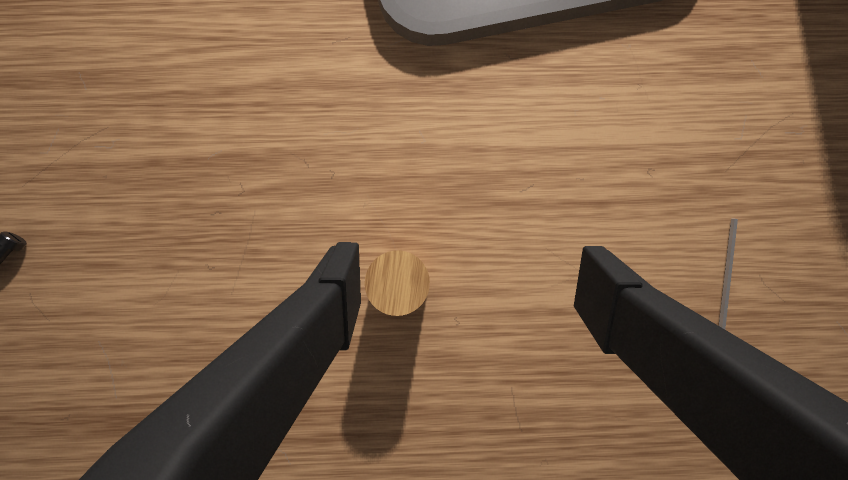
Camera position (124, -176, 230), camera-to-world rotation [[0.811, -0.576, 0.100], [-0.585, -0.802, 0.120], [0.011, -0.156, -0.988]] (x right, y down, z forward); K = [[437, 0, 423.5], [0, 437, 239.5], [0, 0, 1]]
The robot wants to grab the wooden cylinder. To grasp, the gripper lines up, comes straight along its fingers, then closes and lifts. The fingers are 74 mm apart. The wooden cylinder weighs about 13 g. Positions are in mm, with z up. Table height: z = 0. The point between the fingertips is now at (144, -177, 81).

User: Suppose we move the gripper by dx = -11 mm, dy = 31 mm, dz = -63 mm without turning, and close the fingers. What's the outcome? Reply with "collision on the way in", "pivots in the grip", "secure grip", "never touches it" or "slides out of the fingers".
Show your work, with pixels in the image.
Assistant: Open fingertips: (322, 244) and (474, 247)
Their height above the table: 18 mm
Way in: clear.
The fingers overlap it by 22 mm from their tips.
Width at the pads: 28 mm
Once gripped, the pads press on it head-on.
Weight: about 13 g
Center of mass: (398, 284)
The pads can hold that.
Answer: secure grip

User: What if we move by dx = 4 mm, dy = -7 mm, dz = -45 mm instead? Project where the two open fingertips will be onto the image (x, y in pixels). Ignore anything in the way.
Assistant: (391, 289) and (559, 292)

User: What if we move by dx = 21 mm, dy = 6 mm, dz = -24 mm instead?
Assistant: (403, 234) and (587, 237)

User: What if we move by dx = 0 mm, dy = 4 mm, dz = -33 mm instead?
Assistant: (365, 272) and (542, 275)

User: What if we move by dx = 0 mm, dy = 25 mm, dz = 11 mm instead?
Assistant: (312, 208) and (541, 212)

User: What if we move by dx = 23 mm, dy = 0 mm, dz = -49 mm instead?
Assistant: (415, 253) and (577, 255)

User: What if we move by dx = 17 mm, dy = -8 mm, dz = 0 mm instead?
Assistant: (416, 264) and (632, 267)

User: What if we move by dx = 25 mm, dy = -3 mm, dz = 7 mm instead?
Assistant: (426, 235) and (650, 239)
